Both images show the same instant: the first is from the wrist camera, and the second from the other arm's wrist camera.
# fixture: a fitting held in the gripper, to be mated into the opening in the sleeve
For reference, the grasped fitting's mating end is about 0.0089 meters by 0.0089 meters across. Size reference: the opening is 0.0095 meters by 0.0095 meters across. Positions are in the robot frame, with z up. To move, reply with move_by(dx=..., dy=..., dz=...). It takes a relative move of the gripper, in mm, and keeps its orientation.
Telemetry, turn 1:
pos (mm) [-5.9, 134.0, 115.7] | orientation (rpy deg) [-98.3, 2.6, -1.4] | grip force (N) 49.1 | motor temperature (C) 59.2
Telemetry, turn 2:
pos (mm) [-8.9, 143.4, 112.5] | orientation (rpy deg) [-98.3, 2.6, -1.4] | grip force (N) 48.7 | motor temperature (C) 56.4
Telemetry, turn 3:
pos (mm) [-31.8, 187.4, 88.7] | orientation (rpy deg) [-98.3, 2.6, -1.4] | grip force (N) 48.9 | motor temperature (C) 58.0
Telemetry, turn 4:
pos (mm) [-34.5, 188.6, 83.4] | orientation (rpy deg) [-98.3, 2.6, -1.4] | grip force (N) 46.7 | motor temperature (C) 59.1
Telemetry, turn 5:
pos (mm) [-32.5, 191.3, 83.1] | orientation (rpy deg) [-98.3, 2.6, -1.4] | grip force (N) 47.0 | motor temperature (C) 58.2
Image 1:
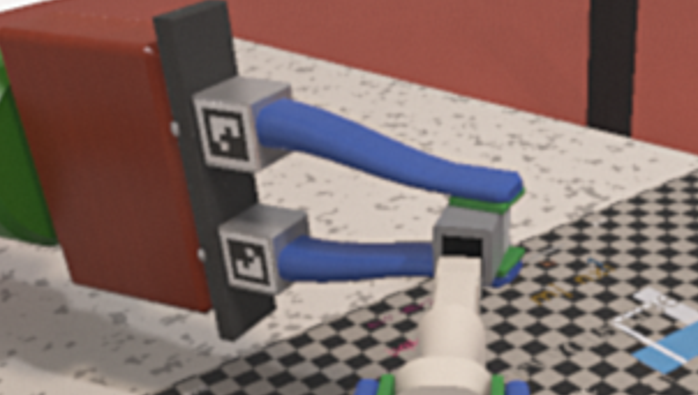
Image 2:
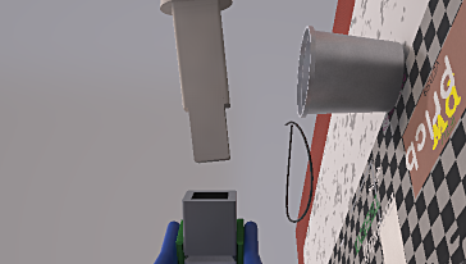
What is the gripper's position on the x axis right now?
-32.5 mm

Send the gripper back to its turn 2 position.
move_by(dx=23.6, dy=-47.9, dz=29.4)
